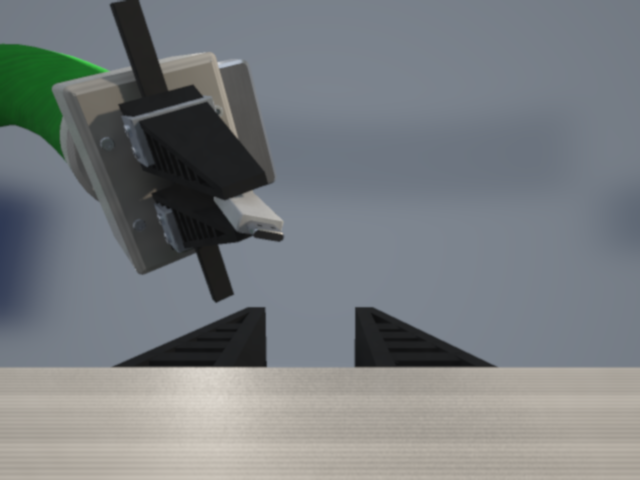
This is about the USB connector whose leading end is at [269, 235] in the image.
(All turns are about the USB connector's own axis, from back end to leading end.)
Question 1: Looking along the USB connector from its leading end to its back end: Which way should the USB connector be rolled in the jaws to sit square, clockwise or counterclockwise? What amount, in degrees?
30° counterclockwise
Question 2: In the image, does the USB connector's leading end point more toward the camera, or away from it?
toward
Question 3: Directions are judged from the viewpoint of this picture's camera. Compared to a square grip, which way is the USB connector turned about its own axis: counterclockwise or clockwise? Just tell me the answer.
clockwise
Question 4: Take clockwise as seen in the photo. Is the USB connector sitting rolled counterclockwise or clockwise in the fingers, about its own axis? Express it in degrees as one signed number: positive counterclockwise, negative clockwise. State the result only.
-30
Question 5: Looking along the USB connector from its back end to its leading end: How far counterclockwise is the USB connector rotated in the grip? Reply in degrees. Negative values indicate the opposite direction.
30
